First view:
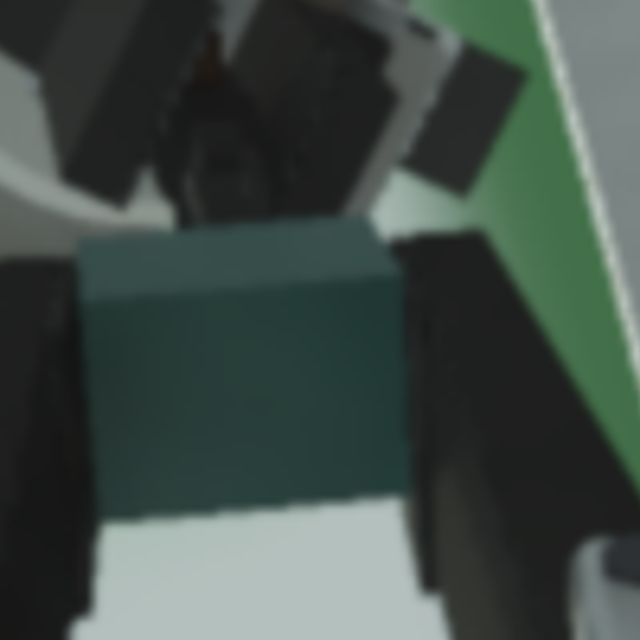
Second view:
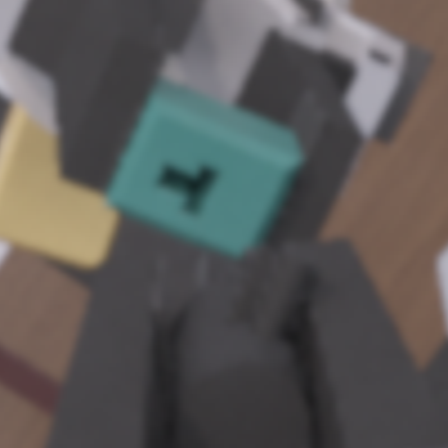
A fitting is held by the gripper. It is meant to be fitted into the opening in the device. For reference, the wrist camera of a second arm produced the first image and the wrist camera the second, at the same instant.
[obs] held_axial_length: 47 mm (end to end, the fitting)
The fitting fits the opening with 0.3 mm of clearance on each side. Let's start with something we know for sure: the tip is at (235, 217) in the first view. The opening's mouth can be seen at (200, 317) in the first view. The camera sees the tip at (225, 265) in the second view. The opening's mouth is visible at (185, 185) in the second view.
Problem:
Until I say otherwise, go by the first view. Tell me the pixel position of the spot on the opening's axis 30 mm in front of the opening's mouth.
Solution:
(176, 208)

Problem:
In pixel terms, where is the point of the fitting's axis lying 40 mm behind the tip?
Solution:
(198, 124)

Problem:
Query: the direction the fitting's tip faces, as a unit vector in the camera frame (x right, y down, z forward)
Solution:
[0.12, 0.20, -0.97]

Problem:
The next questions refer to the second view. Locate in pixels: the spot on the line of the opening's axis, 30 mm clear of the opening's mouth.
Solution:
(187, 261)

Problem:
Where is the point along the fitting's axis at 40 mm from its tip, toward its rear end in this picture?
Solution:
(239, 398)

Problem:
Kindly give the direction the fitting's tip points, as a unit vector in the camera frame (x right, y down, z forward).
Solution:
[-0.05, -0.25, 0.97]

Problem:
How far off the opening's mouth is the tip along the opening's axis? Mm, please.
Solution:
26 mm

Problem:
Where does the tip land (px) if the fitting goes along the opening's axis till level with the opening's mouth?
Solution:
(219, 200)

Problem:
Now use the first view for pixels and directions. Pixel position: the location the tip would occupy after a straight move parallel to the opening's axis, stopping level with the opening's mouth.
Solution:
(265, 312)

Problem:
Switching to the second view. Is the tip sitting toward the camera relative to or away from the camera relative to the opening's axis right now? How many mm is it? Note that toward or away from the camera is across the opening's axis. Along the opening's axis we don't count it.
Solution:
Away, 2 mm

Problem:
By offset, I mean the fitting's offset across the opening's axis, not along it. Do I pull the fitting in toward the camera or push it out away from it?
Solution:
Pull it in toward the camera, 2 mm.

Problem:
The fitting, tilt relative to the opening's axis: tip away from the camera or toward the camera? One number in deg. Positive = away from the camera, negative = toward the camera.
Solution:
2

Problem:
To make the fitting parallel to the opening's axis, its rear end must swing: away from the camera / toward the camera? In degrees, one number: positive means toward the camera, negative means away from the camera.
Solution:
-2

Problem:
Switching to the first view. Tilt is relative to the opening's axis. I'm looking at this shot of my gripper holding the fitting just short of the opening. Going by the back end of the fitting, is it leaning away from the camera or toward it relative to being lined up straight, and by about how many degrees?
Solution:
Away from the camera, 2°
